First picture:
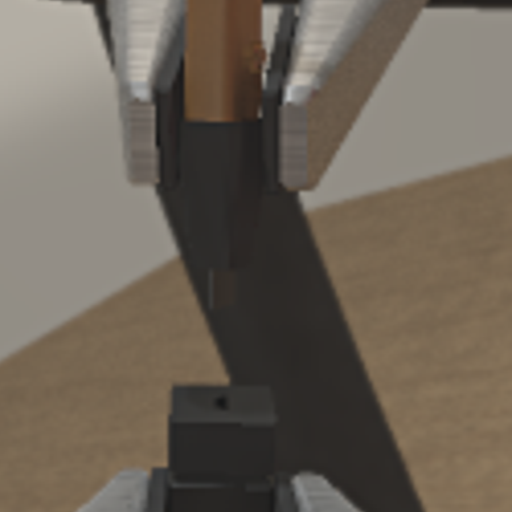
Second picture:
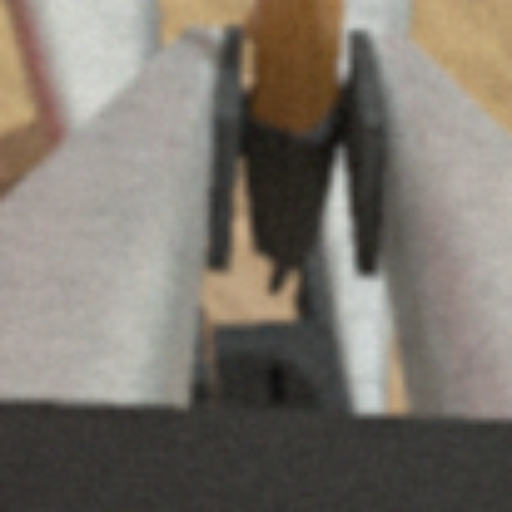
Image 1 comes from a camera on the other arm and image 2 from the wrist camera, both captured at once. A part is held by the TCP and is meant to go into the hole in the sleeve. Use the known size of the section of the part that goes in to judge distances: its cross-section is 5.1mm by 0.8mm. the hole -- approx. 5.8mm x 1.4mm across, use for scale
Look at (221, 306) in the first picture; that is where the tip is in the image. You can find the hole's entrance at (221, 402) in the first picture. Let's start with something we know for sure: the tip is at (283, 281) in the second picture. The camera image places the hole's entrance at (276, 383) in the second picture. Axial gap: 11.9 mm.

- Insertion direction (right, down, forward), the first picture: [-0.02, 1.00, 0.07]
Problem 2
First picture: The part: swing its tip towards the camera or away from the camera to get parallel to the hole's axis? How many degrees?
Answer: Towards, 1°
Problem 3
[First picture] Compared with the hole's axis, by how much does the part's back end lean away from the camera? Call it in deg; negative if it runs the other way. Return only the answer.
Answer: -1
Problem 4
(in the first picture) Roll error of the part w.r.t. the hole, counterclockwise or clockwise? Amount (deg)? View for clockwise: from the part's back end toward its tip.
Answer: Can't tell exactly from this view: probably between 49° clockwise and 20° clockwise. I'd look again from closer, or from another side.
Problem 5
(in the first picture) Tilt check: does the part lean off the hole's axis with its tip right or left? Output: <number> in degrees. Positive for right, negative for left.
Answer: 1
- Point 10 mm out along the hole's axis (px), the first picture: (223, 319)
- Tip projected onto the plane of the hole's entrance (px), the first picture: (219, 406)
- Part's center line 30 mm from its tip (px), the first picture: (223, 50)
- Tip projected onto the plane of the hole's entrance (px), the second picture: (278, 370)
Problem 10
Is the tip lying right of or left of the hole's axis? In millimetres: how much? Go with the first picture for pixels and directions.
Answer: 0 mm
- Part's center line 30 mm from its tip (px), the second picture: (298, 30)
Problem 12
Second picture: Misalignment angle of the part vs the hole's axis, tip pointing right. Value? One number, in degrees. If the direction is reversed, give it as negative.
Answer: 0
